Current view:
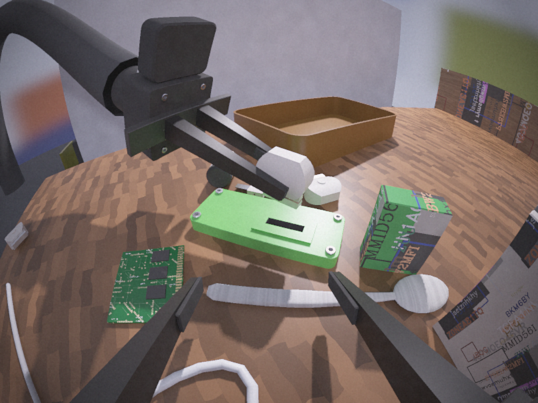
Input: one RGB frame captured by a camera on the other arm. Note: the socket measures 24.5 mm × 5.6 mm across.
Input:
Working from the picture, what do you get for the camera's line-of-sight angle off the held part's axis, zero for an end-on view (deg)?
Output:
51 degrees
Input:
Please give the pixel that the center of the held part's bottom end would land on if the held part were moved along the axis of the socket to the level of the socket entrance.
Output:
(280,220)
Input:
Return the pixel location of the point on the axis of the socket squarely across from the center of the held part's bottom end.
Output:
(285,203)
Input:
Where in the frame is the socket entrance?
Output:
(285,224)
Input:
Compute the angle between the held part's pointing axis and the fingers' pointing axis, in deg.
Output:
76 degrees
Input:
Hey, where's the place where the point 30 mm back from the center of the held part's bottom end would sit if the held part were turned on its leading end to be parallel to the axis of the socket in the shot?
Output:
(282,155)
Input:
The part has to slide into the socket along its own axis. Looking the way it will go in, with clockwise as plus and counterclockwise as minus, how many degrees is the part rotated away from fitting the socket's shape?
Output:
+10°
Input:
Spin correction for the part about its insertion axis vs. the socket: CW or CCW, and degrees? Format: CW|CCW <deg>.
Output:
CCW 10
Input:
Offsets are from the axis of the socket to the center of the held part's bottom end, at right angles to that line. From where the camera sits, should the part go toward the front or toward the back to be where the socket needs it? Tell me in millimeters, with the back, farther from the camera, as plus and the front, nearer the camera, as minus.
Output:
-3.6 mm
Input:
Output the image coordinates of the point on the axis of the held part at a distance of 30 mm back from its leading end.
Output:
(286,157)
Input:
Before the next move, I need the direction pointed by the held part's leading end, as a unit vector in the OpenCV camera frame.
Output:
[-0.07, 0.77, 0.64]
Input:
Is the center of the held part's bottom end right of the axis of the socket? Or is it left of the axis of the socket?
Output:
left
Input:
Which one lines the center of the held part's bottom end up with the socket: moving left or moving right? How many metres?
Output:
right, 0.0028 m
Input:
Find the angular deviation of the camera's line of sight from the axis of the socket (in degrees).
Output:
47 degrees
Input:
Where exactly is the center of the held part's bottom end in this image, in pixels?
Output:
(281,200)
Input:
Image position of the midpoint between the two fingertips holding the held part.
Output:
(293,186)
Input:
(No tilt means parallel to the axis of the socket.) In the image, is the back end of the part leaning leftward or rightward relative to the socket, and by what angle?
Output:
Rightward, 5°
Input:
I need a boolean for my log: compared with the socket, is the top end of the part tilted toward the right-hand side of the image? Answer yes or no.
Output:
yes
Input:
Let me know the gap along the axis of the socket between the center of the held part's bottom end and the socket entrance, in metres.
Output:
0.0170 m
